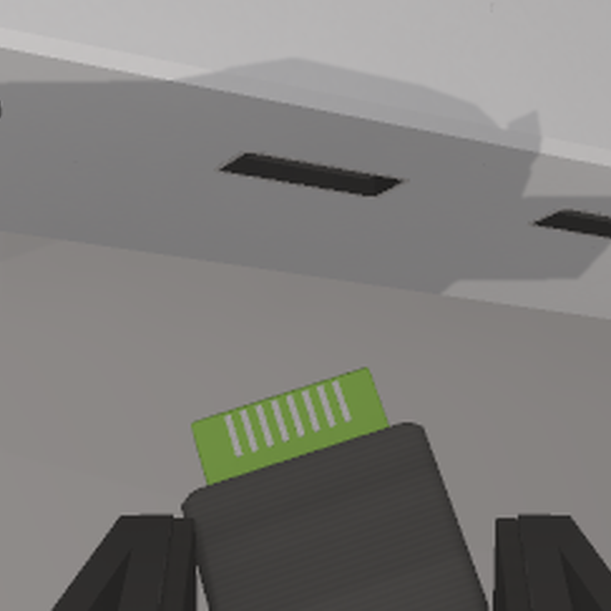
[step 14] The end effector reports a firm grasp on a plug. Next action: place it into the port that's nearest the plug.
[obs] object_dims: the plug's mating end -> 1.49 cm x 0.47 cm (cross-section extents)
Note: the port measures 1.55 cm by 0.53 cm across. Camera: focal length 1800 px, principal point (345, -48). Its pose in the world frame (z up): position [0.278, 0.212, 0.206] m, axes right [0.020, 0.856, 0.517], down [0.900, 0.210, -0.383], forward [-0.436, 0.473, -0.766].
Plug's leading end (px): (281, 404)
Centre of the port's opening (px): (312, 175)
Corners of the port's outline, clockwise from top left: (216, 170), (247, 151), (406, 180), (373, 197)
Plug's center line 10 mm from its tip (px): (318, 520)
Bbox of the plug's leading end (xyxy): [189, 364, 369, 444]
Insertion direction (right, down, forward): [-0.02, -0.90, 0.44]
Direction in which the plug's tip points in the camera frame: [-0.31, -0.75, 0.58]
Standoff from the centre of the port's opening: 18.9 mm
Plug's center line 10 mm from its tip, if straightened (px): (282, 533)
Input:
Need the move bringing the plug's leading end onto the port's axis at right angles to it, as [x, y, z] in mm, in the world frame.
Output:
[0.0, 1.6, 2.6]
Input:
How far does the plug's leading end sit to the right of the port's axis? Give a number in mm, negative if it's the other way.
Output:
-2.7
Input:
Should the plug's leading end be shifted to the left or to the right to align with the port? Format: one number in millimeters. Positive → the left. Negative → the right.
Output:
-2.7
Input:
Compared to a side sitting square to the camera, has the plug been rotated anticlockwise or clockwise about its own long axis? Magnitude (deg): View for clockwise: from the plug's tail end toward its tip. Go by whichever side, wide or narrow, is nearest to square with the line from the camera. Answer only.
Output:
Clockwise, 4°
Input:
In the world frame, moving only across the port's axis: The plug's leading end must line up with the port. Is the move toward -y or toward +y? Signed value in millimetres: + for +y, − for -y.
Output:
1.6
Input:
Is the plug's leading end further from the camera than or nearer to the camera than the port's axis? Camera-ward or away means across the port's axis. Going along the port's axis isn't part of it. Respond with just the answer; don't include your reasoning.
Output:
Further
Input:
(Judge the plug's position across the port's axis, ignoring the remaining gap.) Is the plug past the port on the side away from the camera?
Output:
Yes
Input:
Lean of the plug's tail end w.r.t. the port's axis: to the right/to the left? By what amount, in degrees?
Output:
Right, 17°
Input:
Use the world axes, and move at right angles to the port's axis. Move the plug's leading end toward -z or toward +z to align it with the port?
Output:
+z
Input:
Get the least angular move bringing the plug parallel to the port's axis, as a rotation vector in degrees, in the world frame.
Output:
[0, 18, -9]
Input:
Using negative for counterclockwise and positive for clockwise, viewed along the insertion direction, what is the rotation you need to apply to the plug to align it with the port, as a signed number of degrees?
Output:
+31°
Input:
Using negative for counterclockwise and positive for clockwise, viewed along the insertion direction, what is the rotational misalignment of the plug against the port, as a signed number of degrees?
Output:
-31°
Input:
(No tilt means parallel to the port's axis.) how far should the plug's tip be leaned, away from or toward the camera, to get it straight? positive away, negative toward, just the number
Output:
-12°
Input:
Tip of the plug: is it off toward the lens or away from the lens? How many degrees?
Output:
Away from the lens, 12°
